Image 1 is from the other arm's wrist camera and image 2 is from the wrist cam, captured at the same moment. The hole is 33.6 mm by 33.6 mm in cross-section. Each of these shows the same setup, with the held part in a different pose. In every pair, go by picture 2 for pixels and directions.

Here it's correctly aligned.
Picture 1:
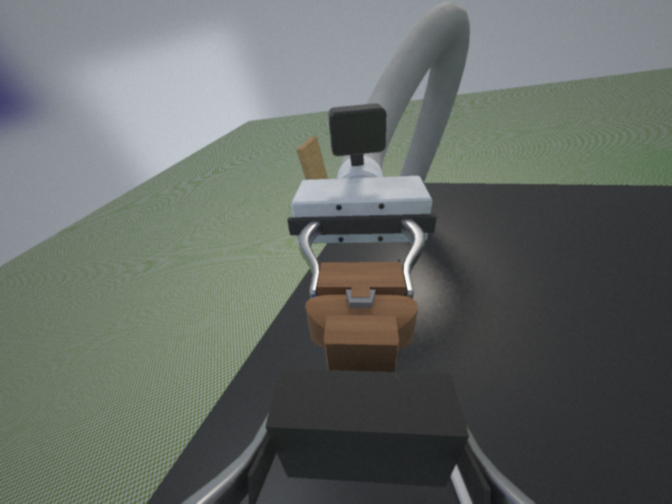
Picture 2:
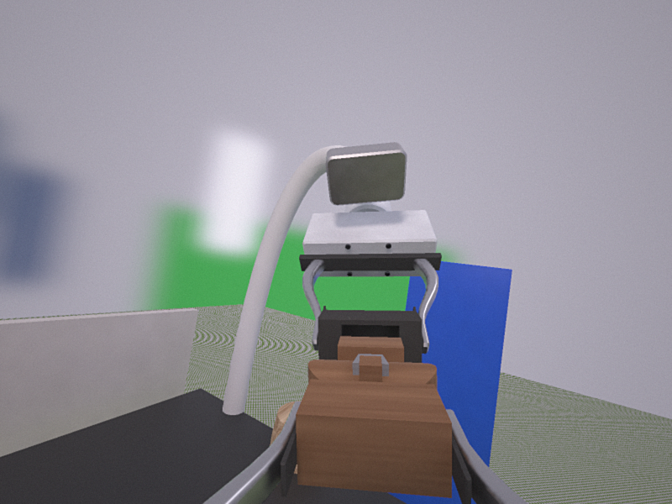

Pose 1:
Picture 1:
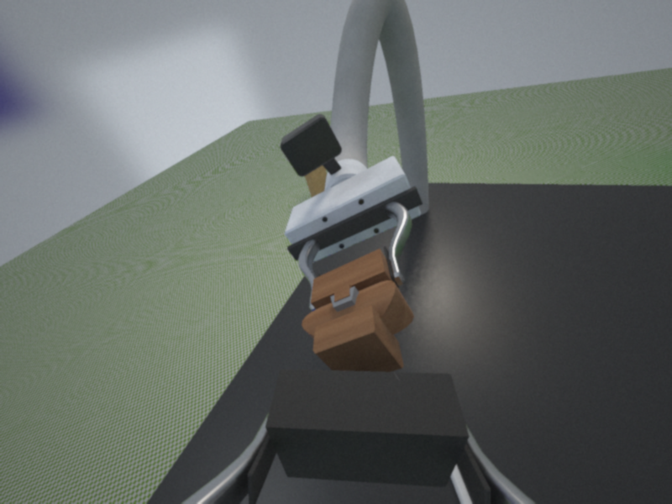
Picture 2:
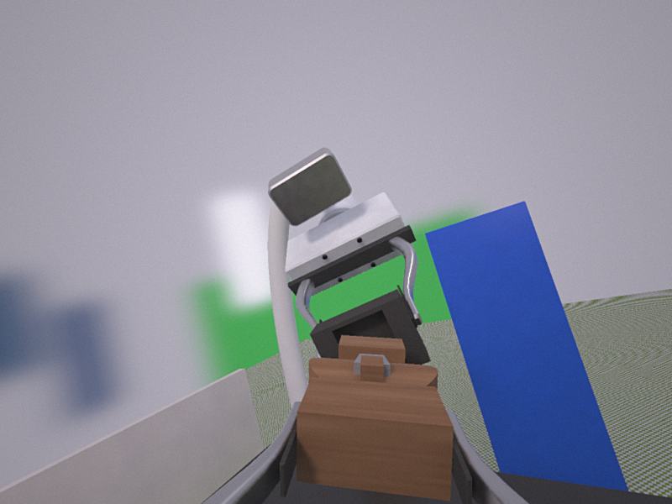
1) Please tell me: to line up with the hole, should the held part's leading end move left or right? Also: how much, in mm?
left, 2.3 mm
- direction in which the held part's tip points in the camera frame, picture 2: [0.12, -0.05, 0.99]

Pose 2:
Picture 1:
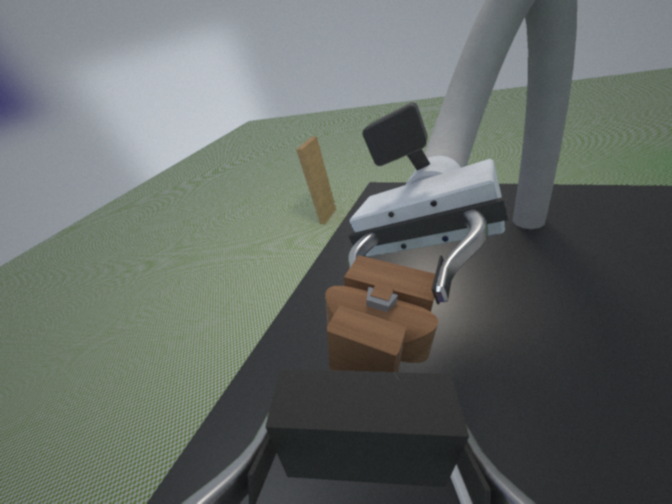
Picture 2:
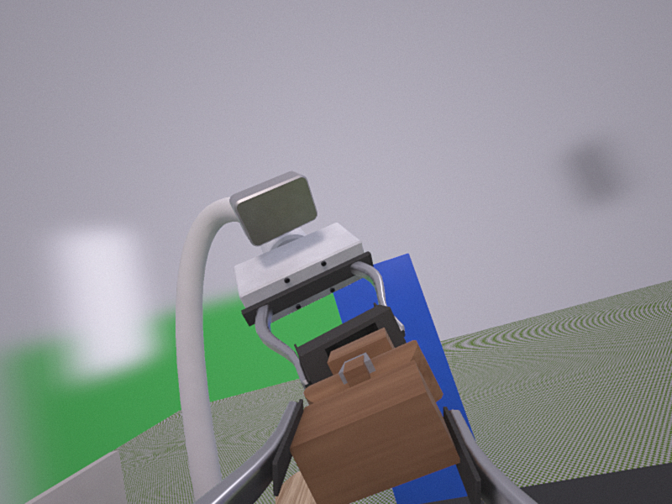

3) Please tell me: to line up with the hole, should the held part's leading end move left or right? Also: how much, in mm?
left, 0.1 mm
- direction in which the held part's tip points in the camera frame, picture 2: [0.12, -0.05, 0.99]

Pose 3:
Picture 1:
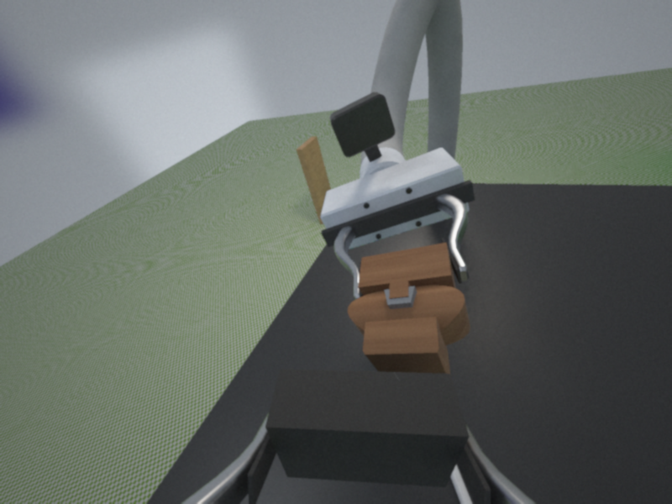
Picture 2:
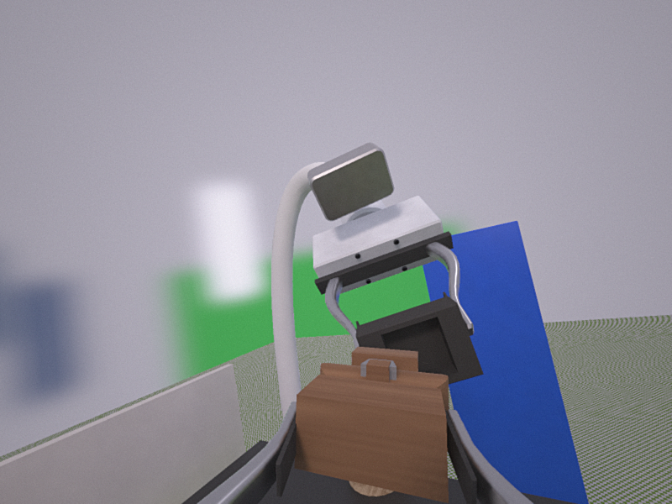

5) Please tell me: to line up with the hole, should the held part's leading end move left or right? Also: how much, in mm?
right, 20.3 mm
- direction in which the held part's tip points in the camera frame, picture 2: [0.29, 0.11, 0.95]

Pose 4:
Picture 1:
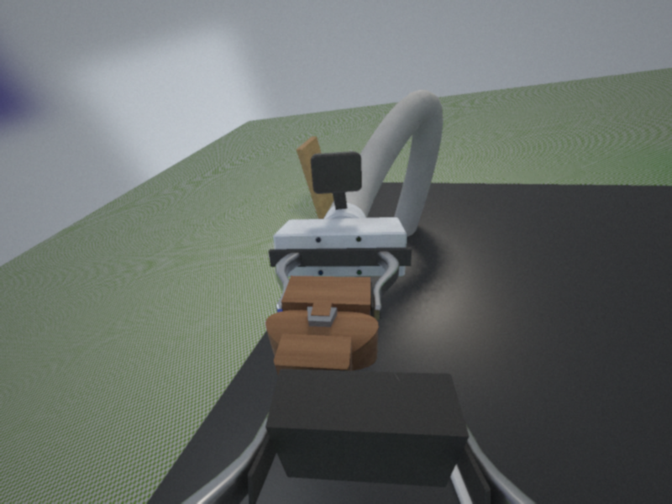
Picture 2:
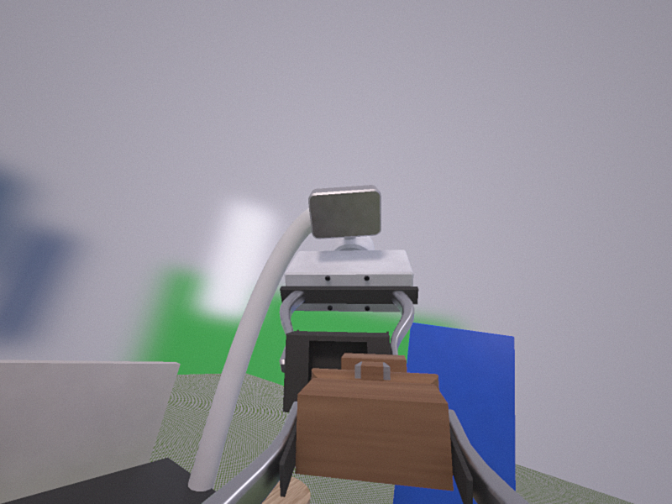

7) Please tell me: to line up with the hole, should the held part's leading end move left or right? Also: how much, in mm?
left, 20.4 mm
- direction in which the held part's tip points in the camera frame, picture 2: [0.16, 0.19, 0.97]
